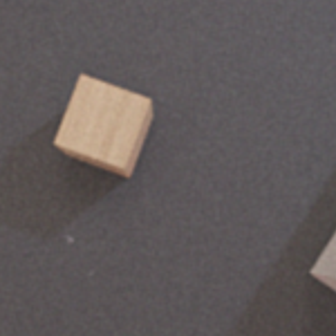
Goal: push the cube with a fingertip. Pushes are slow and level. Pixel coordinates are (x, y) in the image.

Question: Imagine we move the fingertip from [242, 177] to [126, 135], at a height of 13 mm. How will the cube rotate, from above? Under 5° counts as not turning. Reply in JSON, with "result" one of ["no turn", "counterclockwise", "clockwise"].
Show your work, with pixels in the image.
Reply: In the image, it goes mostly left.
The center of mass is at [106, 128].
The push's line passes through the center of mass.
Pushing left, through the center of mass, slides it with almost no turn.
Answer: {"result": "no turn"}
